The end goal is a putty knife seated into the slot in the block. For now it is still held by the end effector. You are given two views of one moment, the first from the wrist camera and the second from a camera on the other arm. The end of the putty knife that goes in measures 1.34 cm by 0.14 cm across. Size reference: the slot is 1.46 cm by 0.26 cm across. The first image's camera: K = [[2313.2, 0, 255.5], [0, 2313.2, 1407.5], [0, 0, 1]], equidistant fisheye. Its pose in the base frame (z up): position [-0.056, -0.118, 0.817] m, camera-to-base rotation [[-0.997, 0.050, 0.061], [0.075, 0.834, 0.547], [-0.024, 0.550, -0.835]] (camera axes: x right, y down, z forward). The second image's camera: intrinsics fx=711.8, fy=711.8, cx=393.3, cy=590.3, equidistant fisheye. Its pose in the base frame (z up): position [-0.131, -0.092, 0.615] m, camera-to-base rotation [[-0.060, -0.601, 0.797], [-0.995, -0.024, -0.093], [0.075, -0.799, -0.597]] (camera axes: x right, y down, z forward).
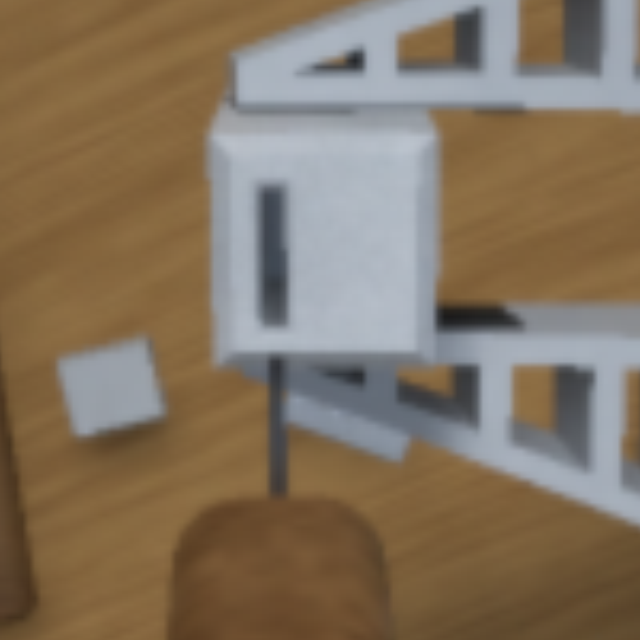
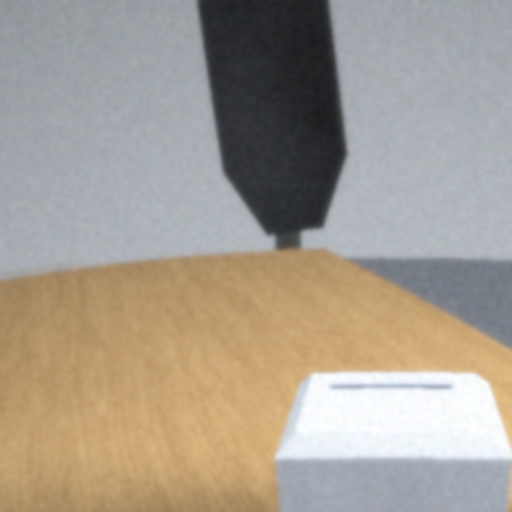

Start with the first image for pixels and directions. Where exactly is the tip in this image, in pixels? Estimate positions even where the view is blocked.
(276, 399)
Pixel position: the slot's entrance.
(273, 260)
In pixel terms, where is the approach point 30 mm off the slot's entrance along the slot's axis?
(267, 315)
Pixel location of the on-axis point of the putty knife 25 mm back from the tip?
(278, 494)
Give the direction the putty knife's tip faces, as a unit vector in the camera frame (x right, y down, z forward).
[0.00, -0.68, 0.73]
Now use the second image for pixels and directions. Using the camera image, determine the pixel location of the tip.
(295, 231)
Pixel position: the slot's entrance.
(388, 384)
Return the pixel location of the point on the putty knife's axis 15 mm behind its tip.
(276, 100)
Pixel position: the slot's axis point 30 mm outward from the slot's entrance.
(388, 128)
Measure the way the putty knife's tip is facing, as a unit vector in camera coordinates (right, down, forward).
[0.10, 0.79, 0.61]
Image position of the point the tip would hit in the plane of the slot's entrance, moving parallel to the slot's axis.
(303, 386)
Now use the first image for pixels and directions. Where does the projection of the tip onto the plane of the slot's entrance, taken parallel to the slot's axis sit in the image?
(279, 359)
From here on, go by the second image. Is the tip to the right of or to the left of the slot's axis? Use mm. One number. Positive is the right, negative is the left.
-10.1
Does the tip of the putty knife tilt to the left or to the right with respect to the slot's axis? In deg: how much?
5.6° right
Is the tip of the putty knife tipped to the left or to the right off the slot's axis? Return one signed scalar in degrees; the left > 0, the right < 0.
-5.6
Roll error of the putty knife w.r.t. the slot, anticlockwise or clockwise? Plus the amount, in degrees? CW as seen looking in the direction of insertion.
0.0°
